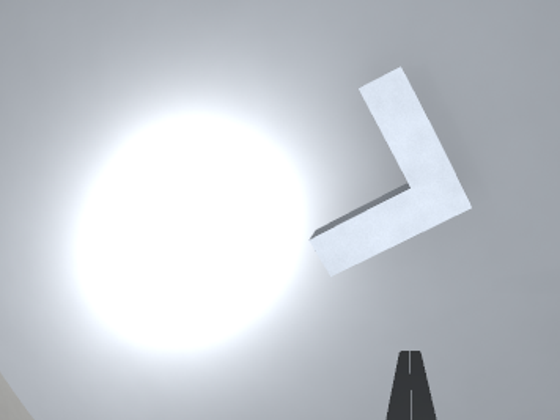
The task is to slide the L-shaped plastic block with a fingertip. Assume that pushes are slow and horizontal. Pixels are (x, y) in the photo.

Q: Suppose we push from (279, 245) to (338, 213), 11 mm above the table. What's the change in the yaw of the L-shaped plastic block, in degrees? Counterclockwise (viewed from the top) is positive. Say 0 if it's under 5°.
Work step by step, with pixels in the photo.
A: In the photo, it goes mostly right.
The center of mass is at (396, 182).
The push's line passes through the center of mass.
Pushing right, through the center of mass, slides it with almost no turn.
Answer: 0
